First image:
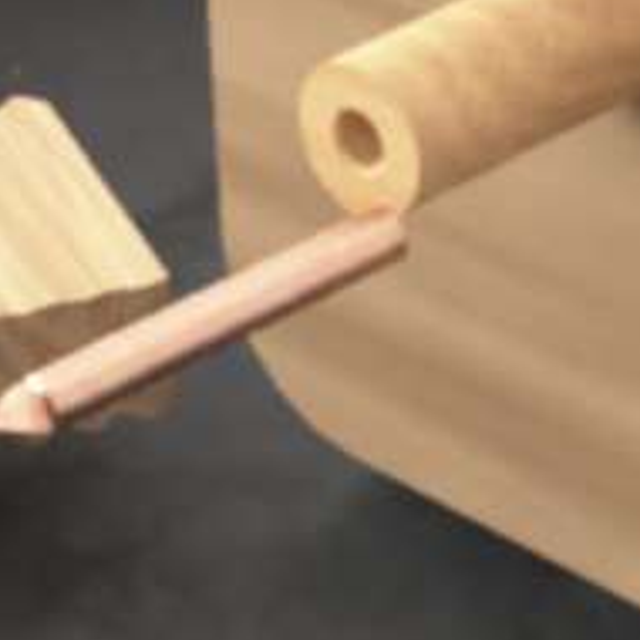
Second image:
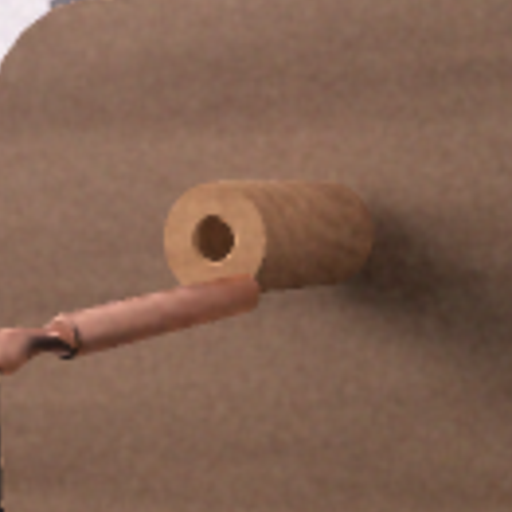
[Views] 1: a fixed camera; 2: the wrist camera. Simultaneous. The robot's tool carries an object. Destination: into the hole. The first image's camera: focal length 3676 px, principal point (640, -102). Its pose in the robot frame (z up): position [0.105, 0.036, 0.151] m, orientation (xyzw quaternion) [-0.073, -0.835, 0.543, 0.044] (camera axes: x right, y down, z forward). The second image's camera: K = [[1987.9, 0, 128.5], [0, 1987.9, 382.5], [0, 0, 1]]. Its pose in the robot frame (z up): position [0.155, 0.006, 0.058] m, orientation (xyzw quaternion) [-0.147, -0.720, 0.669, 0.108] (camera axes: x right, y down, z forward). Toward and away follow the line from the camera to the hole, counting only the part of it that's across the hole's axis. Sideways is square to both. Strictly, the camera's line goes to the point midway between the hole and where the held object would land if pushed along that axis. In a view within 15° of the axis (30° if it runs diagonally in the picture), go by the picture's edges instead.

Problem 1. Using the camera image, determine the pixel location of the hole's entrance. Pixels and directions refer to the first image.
(357, 142)
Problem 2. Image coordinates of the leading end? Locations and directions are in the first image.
(394, 229)
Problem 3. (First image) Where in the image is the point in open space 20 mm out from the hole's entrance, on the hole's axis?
(78, 277)
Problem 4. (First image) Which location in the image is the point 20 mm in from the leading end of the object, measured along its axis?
(88, 381)
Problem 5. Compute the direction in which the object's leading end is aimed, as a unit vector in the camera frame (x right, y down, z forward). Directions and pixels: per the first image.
[0.76, -0.35, 0.54]
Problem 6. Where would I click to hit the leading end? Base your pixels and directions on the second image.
(246, 292)
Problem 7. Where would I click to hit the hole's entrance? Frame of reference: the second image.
(213, 240)
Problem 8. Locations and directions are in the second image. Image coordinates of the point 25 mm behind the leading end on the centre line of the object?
(45, 342)
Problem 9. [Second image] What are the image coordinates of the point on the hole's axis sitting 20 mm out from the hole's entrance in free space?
(83, 248)
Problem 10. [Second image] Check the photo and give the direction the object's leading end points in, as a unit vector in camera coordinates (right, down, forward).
[0.62, -0.18, 0.76]
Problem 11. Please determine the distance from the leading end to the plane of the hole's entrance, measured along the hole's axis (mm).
0 mm
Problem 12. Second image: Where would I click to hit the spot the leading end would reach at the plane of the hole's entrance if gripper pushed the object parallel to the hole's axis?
(248, 291)
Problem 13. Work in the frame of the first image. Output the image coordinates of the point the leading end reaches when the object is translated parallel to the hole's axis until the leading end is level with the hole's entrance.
(398, 227)
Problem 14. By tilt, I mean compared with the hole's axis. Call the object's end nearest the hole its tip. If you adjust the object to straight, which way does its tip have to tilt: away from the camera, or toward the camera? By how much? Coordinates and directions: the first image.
Away from the camera, 9.5 degrees
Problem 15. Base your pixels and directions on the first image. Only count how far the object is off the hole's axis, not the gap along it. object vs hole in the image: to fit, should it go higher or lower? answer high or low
high
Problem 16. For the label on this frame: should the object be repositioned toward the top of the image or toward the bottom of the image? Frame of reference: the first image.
Top
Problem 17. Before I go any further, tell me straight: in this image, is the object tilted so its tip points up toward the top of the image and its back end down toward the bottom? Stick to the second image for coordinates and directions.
Yes
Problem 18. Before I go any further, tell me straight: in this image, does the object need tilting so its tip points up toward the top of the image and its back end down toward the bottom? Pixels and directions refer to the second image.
No
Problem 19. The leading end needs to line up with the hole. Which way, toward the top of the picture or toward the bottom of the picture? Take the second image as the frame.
Up
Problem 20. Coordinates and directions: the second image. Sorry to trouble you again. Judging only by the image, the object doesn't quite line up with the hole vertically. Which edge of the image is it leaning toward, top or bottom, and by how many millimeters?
Bottom, 4 mm
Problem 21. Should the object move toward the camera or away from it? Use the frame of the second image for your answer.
away
